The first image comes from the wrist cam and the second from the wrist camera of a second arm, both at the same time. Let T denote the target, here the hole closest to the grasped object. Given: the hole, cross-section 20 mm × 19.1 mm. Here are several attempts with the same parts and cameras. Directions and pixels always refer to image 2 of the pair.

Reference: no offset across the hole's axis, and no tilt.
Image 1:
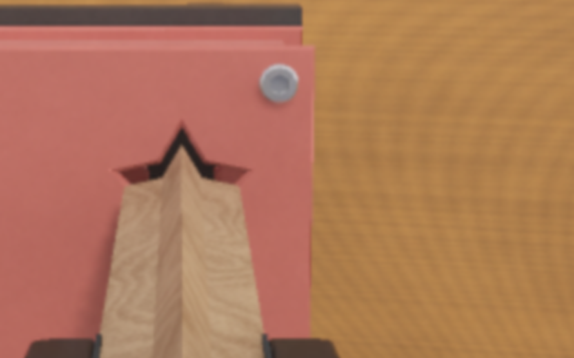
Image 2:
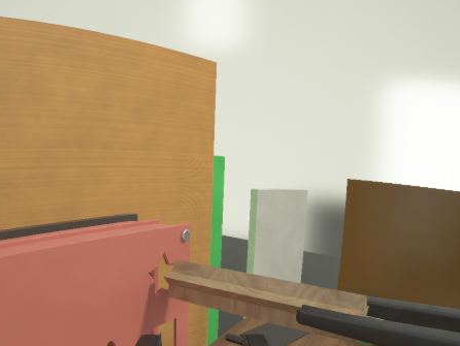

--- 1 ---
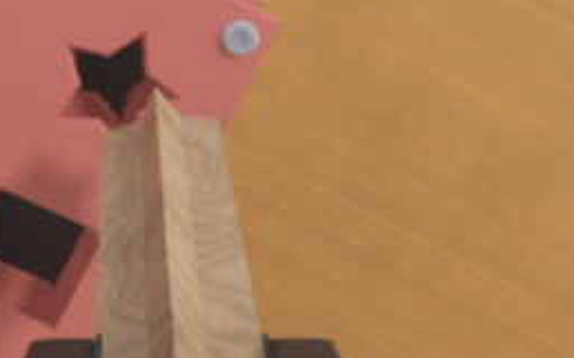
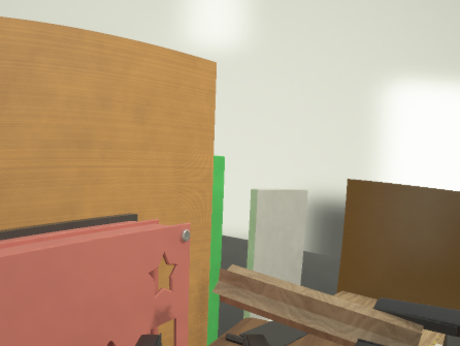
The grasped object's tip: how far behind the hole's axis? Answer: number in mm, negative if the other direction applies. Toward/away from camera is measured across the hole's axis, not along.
+5.3
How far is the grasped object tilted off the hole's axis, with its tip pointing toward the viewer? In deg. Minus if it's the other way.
+2
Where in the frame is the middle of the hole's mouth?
x=164, y=276
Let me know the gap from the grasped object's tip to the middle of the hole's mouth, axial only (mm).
28.5 mm

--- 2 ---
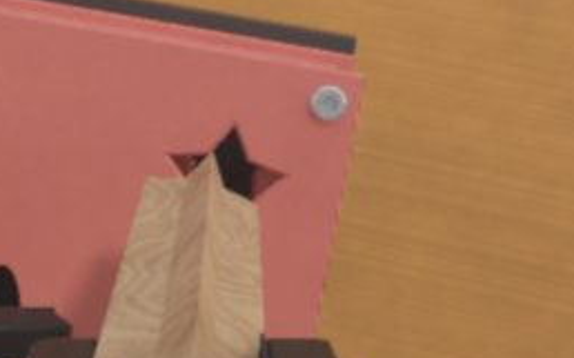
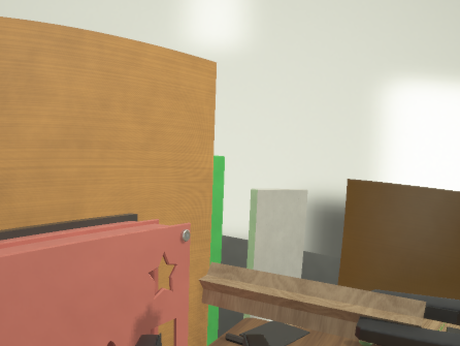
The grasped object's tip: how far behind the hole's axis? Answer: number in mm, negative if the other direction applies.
-4.8
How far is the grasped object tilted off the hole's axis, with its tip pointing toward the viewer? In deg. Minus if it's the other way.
0
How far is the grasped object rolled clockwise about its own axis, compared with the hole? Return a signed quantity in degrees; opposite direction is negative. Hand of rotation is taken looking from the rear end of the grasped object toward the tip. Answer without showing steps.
+4
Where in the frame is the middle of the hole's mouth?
x=164, y=276
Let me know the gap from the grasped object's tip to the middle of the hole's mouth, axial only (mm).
27.9 mm
